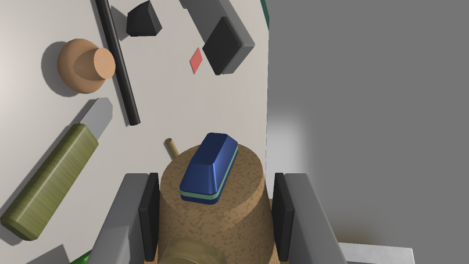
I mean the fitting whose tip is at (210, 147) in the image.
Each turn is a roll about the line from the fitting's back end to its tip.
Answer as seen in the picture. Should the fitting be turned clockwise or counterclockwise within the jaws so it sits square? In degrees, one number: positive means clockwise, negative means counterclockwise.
-16
